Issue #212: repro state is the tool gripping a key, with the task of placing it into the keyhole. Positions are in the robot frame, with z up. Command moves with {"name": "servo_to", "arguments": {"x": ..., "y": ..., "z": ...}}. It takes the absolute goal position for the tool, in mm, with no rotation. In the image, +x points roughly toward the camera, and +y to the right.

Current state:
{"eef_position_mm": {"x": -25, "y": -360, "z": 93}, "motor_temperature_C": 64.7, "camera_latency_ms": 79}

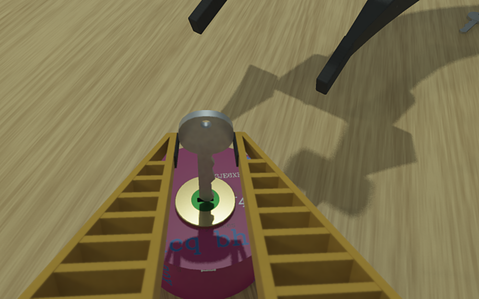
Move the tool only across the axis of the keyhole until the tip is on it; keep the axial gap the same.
{"name": "servo_to", "arguments": {"x": -26, "y": -361, "z": 93}}

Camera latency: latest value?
79 ms

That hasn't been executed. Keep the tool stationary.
{"name": "servo_to", "arguments": {"x": -25, "y": -360, "z": 93}}
